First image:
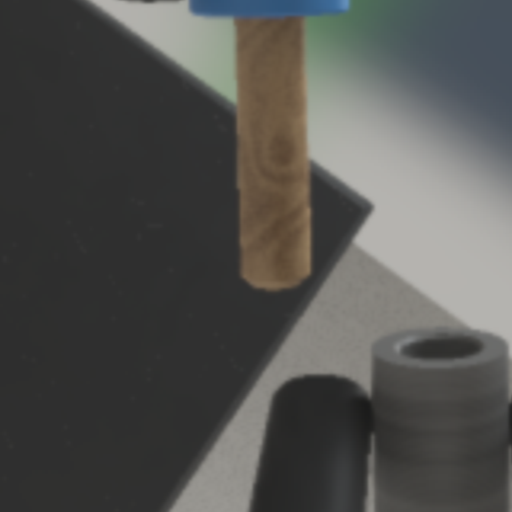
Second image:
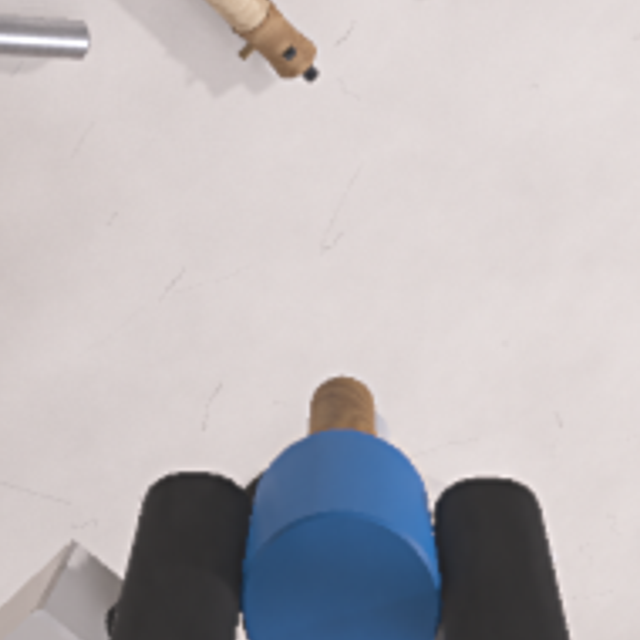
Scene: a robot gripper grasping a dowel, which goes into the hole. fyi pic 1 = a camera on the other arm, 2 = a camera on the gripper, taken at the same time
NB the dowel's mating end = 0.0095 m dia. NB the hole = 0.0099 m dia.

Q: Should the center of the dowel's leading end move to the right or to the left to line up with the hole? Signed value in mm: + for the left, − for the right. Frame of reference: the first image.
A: -21

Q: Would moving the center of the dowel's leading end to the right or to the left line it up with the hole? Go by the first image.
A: Right

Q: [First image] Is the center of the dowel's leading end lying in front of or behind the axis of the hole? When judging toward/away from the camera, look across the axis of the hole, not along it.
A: Behind

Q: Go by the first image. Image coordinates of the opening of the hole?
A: (439, 346)

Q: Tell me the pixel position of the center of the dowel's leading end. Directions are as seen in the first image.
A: (276, 282)

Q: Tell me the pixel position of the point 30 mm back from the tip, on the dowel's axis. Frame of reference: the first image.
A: (270, 64)

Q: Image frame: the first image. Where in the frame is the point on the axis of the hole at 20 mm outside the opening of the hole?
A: (437, 182)

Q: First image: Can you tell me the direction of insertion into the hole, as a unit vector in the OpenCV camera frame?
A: [0.01, 1.00, 0.10]

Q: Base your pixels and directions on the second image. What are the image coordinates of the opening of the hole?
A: (349, 597)

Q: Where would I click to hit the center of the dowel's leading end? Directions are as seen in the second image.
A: (342, 403)

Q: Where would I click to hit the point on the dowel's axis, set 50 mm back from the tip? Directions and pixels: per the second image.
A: (341, 561)

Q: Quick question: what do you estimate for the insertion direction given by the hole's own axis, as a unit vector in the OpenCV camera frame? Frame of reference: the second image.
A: [0.01, -0.19, 0.98]

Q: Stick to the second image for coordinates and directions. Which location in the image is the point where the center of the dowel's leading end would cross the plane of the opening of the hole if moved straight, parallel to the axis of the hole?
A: (342, 398)

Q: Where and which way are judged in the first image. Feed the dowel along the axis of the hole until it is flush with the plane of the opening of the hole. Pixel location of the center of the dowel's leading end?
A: (277, 300)
